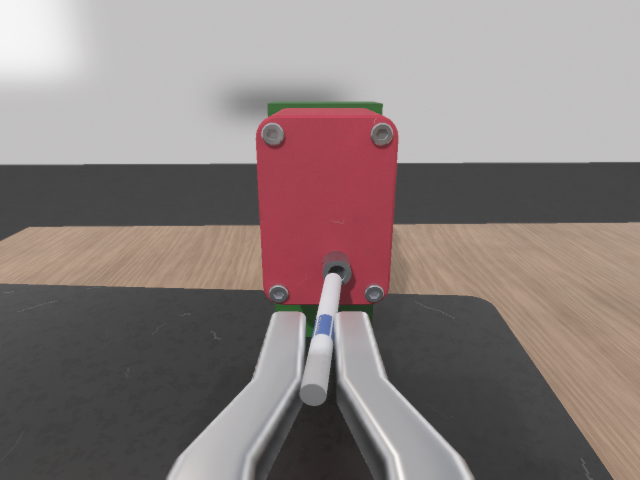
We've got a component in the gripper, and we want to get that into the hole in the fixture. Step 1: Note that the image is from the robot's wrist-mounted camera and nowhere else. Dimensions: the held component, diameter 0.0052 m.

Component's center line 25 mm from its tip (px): (325, 324)
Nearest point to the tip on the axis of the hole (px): (337, 282)
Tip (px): (333, 280)
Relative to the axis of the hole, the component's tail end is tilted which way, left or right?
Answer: Left
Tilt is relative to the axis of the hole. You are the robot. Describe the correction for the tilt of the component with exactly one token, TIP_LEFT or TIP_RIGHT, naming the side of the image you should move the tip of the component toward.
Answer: TIP_LEFT
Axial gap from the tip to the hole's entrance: 6.6 mm
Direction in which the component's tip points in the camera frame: [0.11, -0.34, 0.93]
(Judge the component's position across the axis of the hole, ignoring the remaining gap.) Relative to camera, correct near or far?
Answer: Far
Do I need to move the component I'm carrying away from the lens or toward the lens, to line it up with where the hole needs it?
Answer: I need to move it away from the lens.
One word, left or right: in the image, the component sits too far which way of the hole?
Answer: left
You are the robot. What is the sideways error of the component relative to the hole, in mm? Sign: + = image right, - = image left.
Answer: -1.4 mm
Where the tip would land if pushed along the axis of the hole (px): (332, 271)
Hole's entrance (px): (336, 273)
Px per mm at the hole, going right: 3.1
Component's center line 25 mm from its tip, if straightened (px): (336, 324)
